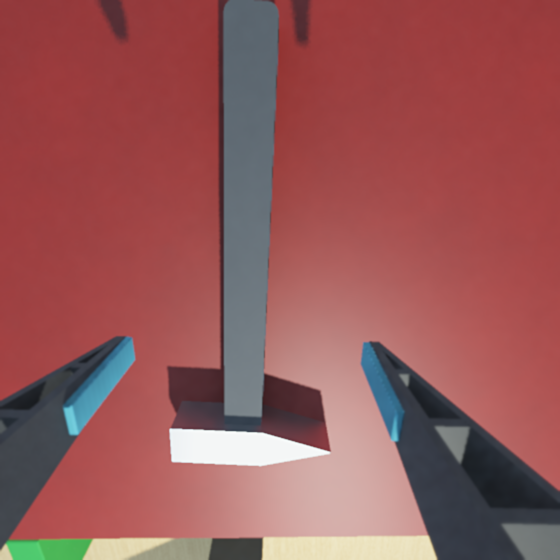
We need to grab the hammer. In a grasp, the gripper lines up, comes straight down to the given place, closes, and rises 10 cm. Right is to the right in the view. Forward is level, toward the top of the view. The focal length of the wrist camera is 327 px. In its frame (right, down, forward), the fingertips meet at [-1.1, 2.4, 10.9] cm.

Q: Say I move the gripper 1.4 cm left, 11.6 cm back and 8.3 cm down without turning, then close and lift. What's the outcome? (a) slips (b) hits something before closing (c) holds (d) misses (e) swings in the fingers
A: b
